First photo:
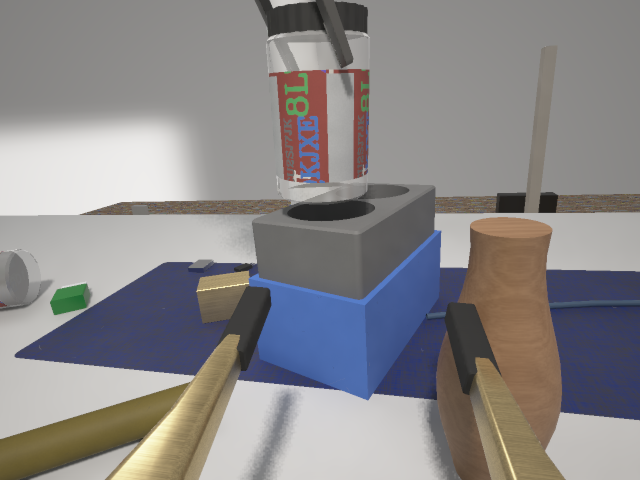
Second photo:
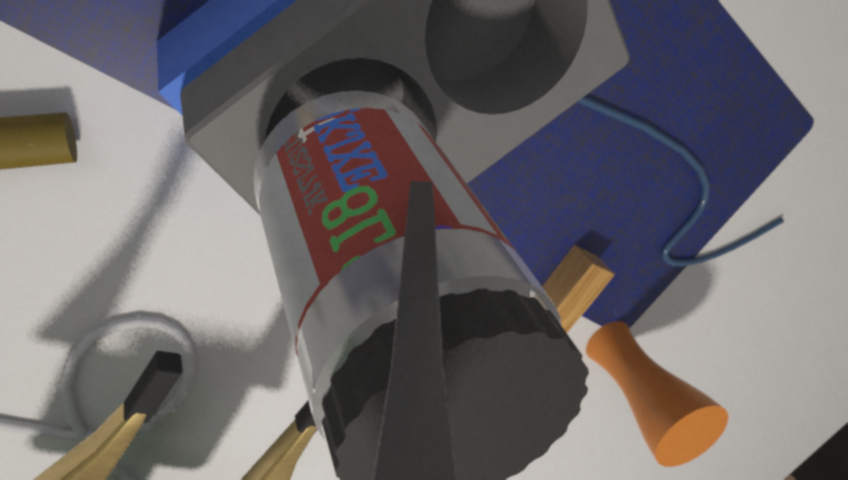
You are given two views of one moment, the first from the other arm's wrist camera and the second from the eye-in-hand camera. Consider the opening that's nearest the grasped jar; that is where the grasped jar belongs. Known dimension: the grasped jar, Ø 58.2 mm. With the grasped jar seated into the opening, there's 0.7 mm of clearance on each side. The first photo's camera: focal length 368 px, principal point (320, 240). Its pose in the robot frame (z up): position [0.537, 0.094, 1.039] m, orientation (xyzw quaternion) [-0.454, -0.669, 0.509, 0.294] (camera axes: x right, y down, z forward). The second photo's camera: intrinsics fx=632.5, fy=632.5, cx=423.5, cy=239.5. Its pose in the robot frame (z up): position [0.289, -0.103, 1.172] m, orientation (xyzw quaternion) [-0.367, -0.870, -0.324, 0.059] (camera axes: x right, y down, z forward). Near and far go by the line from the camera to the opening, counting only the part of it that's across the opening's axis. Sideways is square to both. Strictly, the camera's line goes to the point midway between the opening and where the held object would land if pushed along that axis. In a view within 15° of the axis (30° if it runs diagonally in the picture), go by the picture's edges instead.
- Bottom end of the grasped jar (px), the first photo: (322, 192)
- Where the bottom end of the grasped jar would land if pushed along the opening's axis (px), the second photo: (336, 156)
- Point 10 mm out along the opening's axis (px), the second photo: (362, 158)
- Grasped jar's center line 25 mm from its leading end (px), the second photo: (366, 217)
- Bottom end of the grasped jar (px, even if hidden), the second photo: (345, 173)
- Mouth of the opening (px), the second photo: (354, 146)
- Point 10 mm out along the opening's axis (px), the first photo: (329, 194)

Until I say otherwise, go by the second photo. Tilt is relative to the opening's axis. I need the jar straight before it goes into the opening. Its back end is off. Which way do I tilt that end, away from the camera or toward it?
Toward the camera.
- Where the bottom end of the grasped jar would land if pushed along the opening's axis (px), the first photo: (324, 211)
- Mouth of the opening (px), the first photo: (330, 209)
